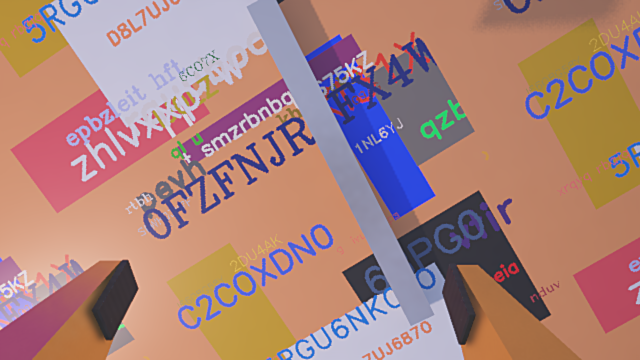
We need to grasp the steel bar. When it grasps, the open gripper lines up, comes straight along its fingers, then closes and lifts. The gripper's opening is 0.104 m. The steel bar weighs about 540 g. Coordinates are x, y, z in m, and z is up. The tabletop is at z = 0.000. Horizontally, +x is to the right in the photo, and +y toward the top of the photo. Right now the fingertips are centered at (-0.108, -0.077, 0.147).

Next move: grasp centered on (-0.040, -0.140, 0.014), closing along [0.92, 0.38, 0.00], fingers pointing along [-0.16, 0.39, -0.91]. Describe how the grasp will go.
It swings in the fingers, since they grip too far from its center of mass.
